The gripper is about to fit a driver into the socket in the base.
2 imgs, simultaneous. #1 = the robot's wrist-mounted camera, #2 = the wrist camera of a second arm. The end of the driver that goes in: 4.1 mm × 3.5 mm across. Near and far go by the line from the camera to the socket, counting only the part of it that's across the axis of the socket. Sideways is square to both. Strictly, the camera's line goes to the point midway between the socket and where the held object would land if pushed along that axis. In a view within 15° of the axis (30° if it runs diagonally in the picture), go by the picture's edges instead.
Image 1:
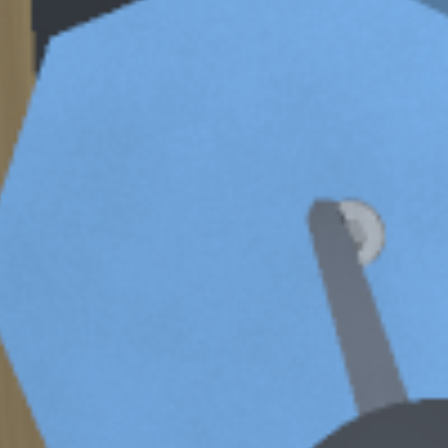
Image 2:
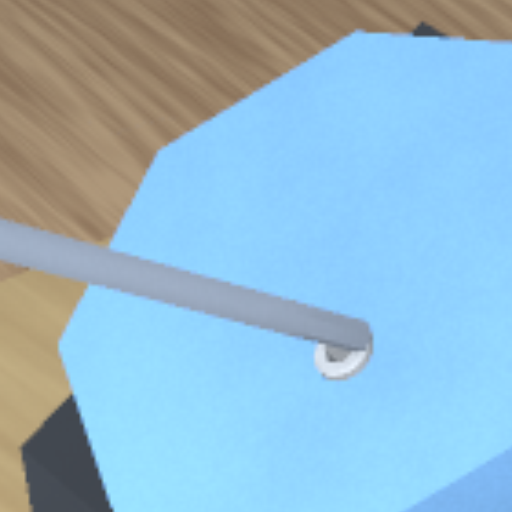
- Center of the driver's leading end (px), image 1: (324, 215)
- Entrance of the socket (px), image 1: (348, 236)
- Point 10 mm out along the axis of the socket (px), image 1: (316, 257)
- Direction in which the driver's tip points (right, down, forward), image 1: [-0.08, -0.39, 0.92]
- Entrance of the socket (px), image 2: (339, 348)
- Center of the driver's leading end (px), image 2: (362, 337)
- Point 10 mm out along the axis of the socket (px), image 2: (299, 302)
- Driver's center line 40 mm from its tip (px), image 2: (91, 264)
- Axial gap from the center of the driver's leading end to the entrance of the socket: 0.8 mm
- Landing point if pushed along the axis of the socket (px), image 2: (365, 340)
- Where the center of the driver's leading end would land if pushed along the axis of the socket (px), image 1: (327, 213)

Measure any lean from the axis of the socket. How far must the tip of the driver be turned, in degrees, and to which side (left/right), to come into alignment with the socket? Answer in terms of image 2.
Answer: 24 degrees, left

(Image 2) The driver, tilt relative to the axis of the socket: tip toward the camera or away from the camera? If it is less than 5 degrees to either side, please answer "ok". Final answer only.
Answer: ok

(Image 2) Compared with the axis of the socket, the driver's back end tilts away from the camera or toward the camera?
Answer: Toward

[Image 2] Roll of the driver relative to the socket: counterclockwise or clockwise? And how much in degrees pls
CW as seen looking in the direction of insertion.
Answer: Hard to tell from this view: somewhere between 16 degrees clockwise and 13 degrees counterclockwise. A closer look or another angle would help.
